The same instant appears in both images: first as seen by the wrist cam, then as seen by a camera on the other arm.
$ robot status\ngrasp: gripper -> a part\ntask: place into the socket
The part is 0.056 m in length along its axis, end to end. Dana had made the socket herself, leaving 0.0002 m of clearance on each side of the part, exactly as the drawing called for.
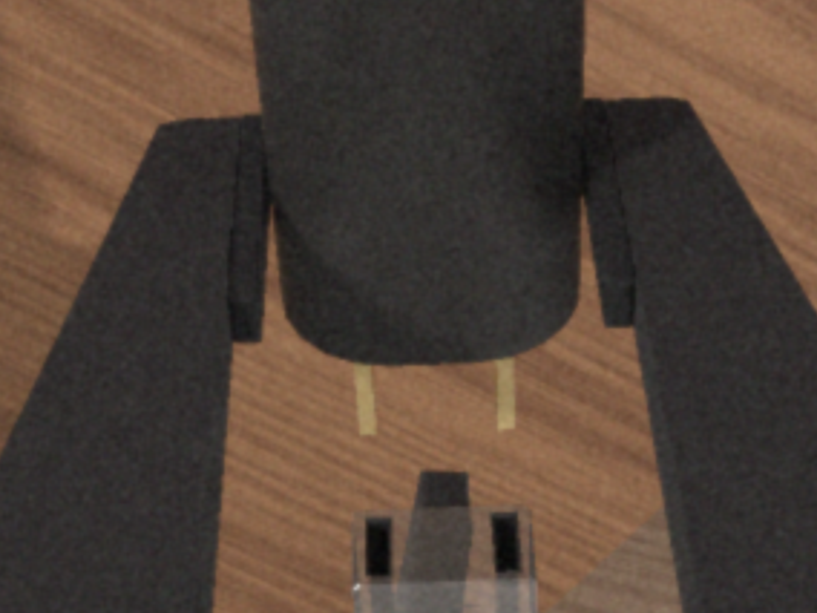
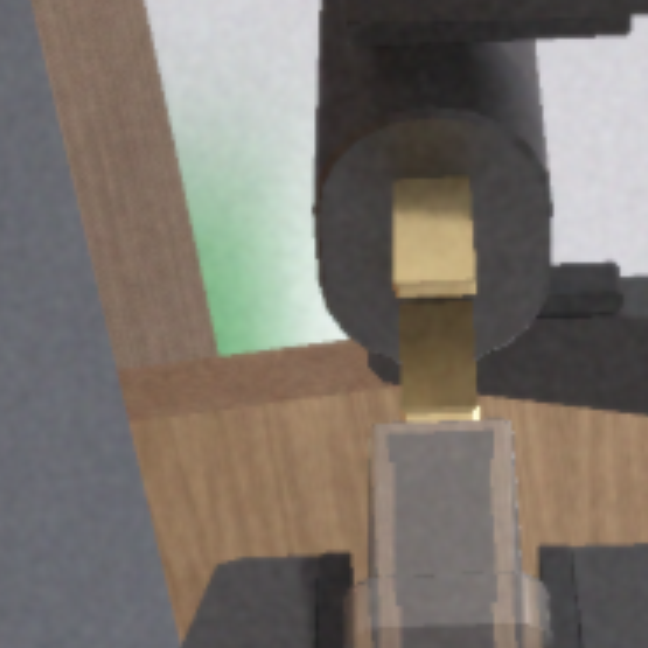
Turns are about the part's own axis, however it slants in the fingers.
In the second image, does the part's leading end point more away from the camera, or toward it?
toward

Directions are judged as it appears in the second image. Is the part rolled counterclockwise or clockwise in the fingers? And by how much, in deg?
0.0°

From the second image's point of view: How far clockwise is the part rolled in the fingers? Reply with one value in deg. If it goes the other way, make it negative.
0.0
